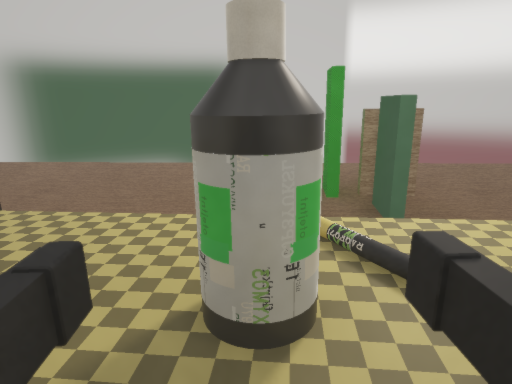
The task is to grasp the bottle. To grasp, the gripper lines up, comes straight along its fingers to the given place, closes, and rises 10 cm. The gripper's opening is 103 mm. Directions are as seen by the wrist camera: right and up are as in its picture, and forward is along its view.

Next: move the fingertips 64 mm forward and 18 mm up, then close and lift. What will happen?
It's held firmly, and lifts cleanly.
